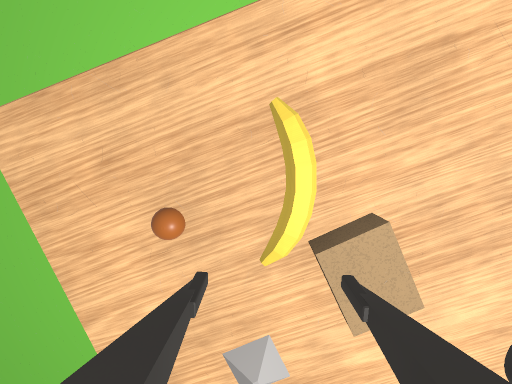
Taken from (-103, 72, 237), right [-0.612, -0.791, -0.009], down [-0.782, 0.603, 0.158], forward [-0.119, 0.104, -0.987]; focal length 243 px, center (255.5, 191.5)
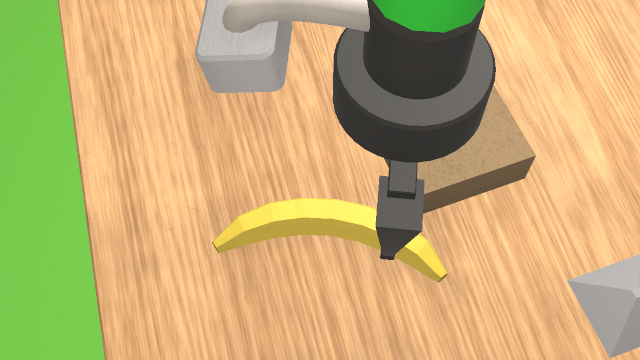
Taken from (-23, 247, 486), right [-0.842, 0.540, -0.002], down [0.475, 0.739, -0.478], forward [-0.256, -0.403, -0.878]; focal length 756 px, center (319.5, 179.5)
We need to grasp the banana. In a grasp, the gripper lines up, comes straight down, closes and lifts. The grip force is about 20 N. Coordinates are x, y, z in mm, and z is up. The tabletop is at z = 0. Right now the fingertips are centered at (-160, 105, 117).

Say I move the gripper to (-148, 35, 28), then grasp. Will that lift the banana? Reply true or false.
false

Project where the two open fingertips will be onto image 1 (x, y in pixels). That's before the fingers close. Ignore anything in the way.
(283, 167) and (365, 169)

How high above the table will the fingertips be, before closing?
28 mm

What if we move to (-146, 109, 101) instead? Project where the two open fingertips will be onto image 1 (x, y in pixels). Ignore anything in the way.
(193, 250) and (312, 253)

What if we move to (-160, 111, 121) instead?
(198, 288) and (334, 291)

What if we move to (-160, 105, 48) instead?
(225, 234) and (312, 236)

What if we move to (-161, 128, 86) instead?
(191, 275) and (297, 277)
